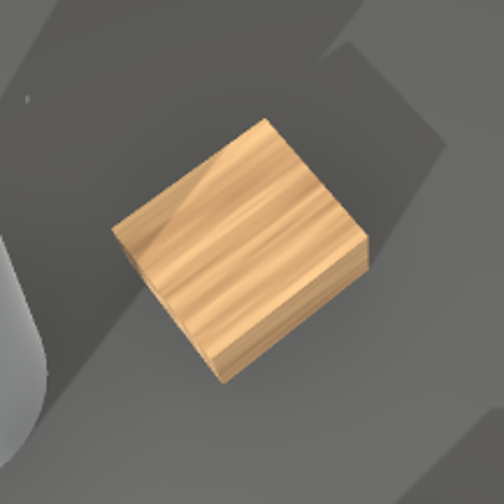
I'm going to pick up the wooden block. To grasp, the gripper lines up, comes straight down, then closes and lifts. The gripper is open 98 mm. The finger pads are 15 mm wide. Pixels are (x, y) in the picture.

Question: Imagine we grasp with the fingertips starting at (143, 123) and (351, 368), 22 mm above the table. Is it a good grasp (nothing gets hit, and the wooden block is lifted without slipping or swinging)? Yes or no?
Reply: Yes
